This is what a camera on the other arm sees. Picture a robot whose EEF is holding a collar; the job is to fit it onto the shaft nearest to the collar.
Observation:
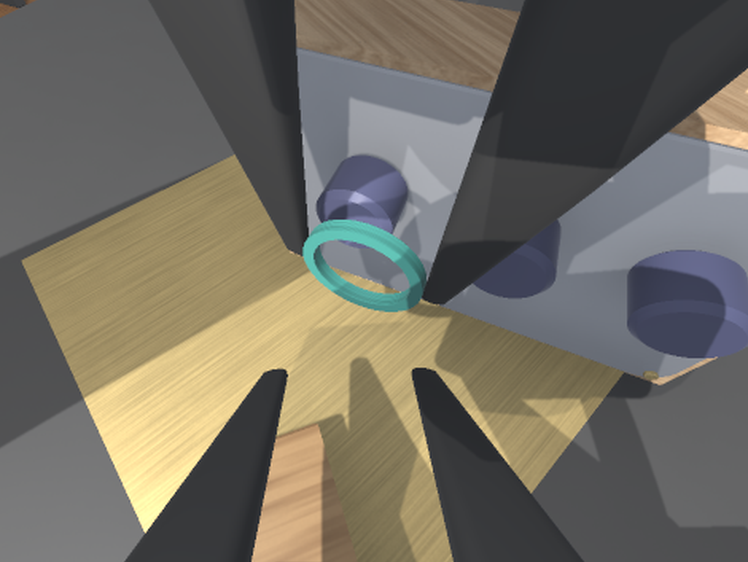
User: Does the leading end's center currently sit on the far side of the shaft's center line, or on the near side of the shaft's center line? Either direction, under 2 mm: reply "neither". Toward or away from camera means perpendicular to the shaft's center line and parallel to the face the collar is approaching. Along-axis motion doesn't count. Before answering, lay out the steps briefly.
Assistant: Leading end at (365, 263), shaft at (350, 225)
Gap along the axis ≈ 11.6 mm
Pushed straight on, it lands at (379, 232)
Its miss has a component of 6.7 px to the near side
Scale that way ≈ 2.08 px/mm
Offset = 6.7 / 2.08 = 3.2 mm
Final answer: Near side
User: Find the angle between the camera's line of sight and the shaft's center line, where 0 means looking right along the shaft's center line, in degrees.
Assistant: 54 degrees
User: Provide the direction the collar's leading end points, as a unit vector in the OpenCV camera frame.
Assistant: [0.39, -0.74, 0.55]
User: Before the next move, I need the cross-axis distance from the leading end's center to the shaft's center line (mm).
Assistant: 9.1 mm
